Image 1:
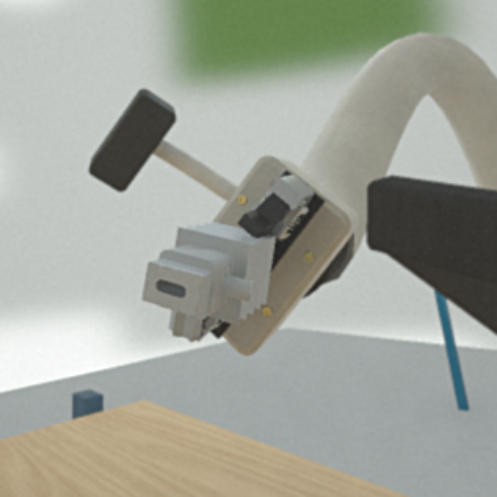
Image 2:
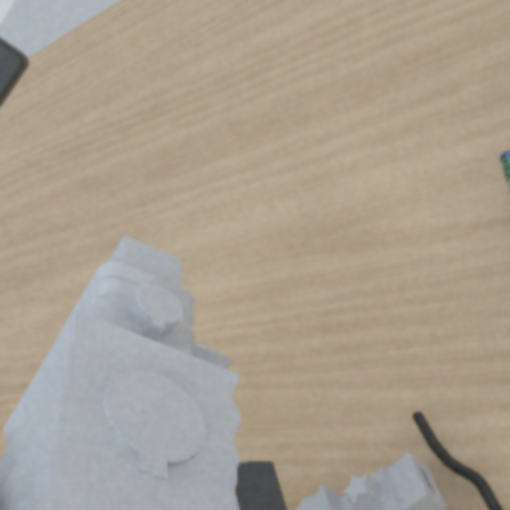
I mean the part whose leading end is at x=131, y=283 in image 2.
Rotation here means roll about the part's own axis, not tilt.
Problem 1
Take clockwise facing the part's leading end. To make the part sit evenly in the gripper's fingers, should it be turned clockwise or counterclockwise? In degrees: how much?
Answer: clockwise, 29 degrees
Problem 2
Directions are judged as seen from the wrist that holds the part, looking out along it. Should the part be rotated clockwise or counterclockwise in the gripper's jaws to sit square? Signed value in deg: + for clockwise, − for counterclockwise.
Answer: -29
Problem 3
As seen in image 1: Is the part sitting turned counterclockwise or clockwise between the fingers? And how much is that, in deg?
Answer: counterclockwise, 29 degrees
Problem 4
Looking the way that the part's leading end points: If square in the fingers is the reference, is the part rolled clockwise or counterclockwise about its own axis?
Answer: clockwise
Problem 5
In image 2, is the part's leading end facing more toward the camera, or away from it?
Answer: away
